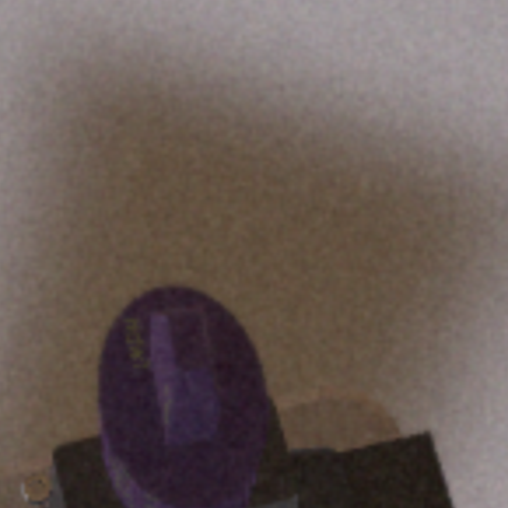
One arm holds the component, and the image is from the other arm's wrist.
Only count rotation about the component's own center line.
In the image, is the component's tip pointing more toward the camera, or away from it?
Toward

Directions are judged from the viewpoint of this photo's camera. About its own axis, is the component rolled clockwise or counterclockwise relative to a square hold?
Clockwise

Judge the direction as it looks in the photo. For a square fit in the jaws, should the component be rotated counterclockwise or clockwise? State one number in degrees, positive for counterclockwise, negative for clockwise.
5

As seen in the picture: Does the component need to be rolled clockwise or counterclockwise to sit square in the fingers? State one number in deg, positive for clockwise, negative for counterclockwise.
-5
